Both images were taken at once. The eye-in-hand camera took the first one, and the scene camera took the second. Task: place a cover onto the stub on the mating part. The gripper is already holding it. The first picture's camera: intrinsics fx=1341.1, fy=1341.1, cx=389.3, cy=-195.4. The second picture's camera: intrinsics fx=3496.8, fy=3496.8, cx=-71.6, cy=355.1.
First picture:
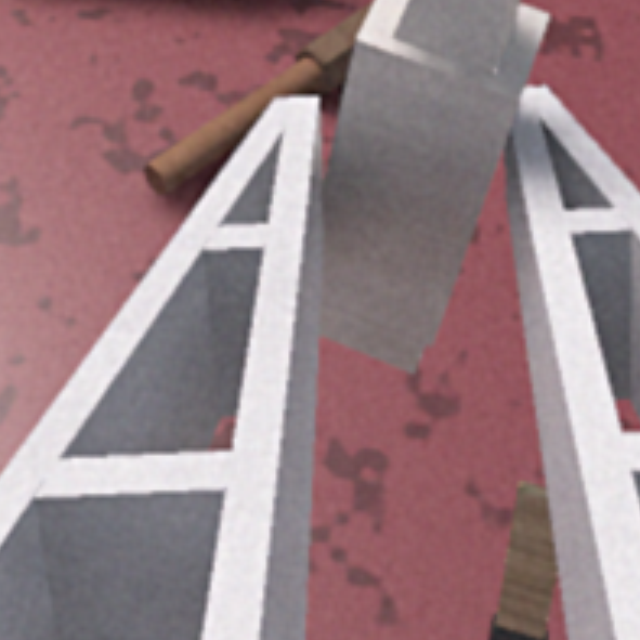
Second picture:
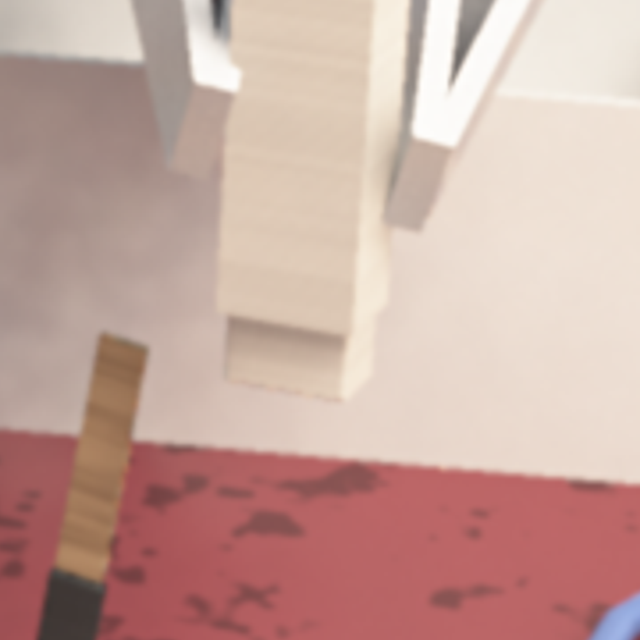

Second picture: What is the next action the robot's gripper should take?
Tilt the cover's back end 8 degrees right and 3 degrees towards the camera, pivoting on its leading end. Turn it 3 degrees counterclockwise, as seen from its back end. Shift the cover 19.9 mm left and 15.6 mm away from the camera. Then guide it straight on.

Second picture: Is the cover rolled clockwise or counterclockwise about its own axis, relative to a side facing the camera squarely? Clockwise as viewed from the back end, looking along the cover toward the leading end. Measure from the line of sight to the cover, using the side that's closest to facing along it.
clockwise

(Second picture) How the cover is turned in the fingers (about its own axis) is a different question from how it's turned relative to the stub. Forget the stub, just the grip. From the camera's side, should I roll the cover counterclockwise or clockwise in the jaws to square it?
counterclockwise

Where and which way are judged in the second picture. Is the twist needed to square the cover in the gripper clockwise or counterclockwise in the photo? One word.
counterclockwise

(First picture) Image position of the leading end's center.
(369, 316)

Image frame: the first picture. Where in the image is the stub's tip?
(545, 491)

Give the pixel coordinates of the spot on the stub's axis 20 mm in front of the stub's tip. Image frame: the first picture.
(565, 385)

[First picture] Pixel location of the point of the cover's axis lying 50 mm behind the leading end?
(457, 20)

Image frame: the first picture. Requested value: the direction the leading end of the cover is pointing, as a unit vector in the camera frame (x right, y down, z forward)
[-0.17, 0.78, 0.61]

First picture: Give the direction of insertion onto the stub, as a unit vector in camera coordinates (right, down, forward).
[-0.03, 0.82, 0.57]

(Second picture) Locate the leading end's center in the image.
(297, 378)

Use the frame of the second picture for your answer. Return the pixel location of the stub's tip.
(124, 339)

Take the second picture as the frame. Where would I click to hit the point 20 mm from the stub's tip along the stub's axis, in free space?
(155, 181)

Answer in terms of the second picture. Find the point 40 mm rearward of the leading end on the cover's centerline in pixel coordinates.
(319, 27)

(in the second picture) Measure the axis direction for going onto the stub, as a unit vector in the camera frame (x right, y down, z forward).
[-0.15, 0.89, 0.43]

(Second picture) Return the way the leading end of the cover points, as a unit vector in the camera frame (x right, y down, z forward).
[-0.02, 0.93, 0.37]

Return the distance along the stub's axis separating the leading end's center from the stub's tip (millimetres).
6.9 mm

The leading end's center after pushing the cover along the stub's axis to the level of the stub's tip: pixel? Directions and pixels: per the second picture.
(285, 433)

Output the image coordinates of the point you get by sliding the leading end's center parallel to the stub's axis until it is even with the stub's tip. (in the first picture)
(368, 352)

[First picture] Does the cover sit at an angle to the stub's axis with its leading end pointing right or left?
left
